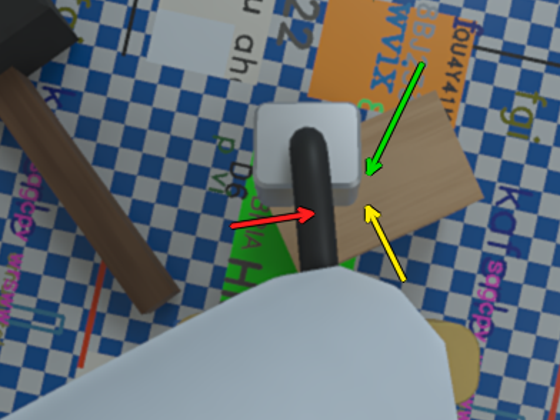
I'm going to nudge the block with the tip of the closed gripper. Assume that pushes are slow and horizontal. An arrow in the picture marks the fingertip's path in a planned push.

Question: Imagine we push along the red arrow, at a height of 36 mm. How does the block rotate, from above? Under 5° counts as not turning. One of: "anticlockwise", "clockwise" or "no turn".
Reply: no turn
